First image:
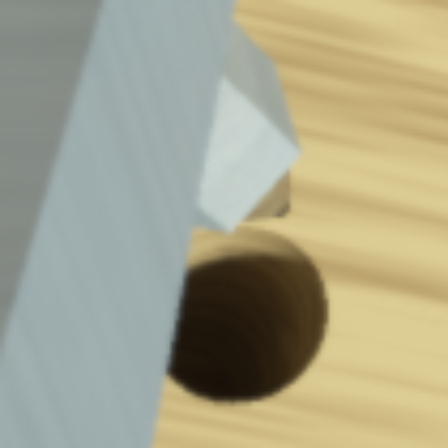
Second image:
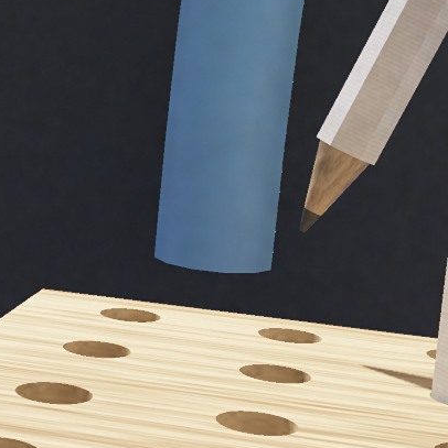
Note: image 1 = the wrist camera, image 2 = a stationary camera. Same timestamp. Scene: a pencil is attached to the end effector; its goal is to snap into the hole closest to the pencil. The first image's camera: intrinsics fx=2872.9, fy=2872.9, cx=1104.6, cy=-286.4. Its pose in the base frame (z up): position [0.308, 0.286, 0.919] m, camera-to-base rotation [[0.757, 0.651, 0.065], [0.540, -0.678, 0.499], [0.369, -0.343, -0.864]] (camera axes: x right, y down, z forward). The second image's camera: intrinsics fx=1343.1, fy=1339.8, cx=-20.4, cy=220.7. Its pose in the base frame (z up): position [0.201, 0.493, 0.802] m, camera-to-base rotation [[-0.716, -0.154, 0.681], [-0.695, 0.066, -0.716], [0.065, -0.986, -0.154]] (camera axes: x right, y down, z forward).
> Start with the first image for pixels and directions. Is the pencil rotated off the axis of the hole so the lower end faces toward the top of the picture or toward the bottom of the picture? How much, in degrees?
Down, 1.4°
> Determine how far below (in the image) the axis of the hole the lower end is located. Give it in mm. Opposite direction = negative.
-3
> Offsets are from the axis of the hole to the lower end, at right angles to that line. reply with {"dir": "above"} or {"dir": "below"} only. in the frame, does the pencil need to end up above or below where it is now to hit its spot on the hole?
{"dir": "below"}
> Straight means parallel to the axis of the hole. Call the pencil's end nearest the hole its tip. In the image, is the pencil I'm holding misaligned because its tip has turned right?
Yes
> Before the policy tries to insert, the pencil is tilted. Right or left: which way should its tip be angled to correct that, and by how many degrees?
Left, 21.7 degrees
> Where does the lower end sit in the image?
x=280, y=208
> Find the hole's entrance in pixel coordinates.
x=238, y=314
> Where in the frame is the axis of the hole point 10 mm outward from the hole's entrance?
x=259, y=282
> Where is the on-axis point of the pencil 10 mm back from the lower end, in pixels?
x=223, y=157
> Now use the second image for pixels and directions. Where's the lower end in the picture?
x=302, y=230
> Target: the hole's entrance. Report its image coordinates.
x=289, y=335
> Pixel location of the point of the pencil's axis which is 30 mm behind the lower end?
x=401, y=46
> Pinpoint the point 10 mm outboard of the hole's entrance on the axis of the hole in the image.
x=296, y=271
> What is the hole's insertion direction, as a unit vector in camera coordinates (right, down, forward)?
[-0.07, 0.99, 0.15]
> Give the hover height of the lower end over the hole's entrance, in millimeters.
17 mm
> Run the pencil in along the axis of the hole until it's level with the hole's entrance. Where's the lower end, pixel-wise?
x=290, y=339
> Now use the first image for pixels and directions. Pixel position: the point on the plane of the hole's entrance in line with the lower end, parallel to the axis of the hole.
x=244, y=267
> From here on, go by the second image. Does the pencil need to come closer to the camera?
No.
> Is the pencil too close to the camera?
Yes.
